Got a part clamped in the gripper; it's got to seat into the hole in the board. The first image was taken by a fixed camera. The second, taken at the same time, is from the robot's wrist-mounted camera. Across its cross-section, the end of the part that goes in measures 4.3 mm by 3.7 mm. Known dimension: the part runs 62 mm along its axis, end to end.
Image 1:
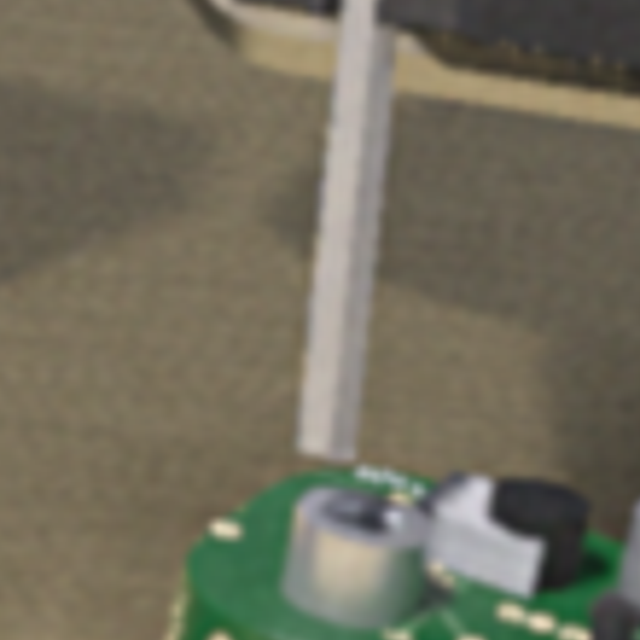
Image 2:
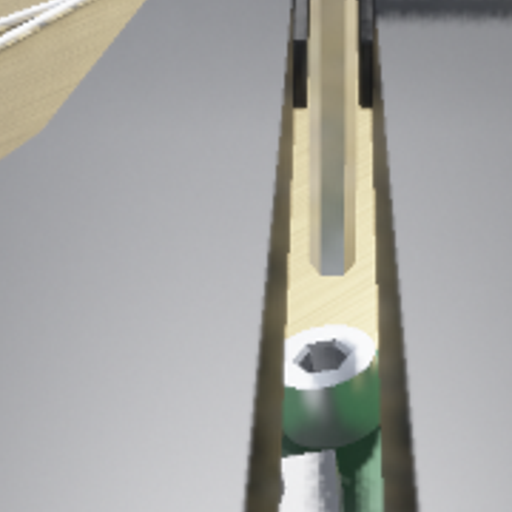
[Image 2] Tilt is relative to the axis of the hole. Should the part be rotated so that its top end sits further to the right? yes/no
no
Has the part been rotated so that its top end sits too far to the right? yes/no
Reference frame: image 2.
yes
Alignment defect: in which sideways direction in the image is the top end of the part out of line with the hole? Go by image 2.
Right
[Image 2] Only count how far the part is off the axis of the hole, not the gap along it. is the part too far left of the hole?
no
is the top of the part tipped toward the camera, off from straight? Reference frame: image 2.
yes
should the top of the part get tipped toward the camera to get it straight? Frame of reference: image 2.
no
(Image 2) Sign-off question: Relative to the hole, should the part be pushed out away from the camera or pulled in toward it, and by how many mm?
In toward the camera, 5.1 mm
